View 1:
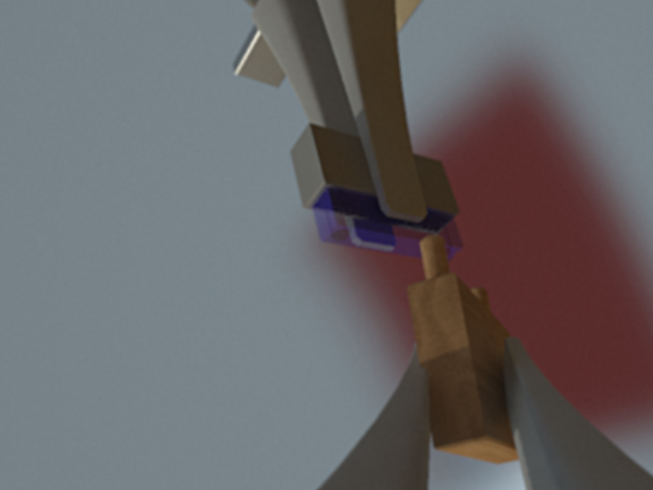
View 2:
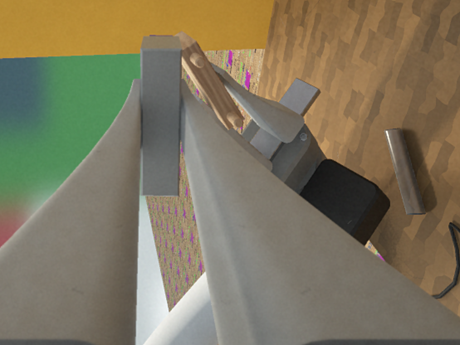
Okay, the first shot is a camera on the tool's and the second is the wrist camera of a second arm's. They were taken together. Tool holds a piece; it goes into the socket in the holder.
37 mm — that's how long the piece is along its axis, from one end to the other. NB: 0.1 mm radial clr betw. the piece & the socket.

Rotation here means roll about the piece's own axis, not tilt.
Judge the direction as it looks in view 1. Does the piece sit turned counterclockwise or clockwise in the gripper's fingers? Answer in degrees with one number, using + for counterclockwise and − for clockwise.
18

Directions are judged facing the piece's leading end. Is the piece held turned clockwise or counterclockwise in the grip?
Clockwise

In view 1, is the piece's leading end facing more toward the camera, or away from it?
Away
